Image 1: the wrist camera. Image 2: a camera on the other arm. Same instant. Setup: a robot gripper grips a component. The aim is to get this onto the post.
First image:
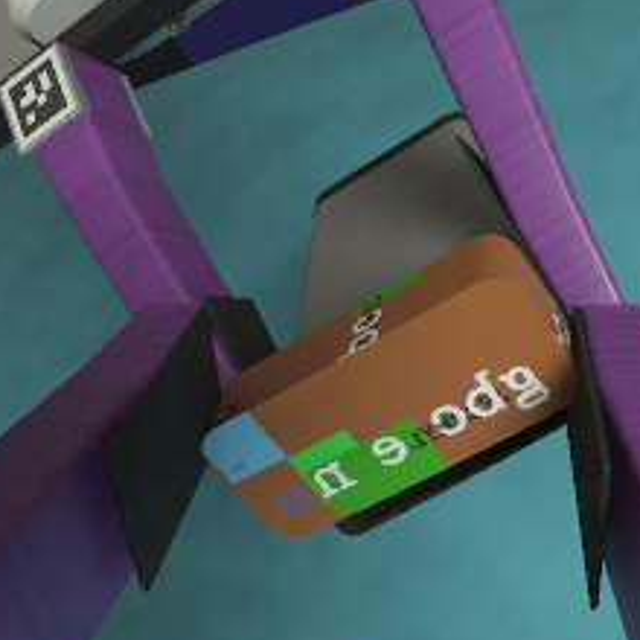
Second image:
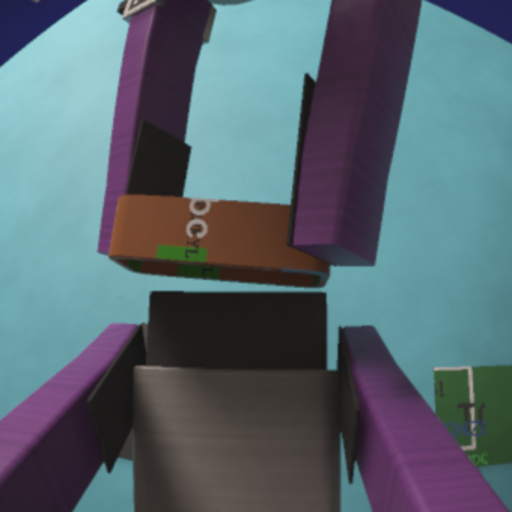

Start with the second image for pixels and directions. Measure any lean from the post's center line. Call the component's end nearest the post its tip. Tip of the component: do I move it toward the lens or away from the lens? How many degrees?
Toward the lens, 3°

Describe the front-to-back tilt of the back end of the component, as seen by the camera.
Leaning toward the camera

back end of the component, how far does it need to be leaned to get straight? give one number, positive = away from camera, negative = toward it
+3°

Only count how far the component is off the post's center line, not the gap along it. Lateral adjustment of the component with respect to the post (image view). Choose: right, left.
Right

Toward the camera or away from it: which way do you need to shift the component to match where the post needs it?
Away

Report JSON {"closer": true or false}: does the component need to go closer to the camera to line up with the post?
{"closer": false}

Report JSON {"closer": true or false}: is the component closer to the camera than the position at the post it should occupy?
{"closer": true}

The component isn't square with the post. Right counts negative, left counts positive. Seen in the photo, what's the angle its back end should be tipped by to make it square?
4°

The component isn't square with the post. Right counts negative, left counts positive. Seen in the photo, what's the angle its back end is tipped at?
-4°
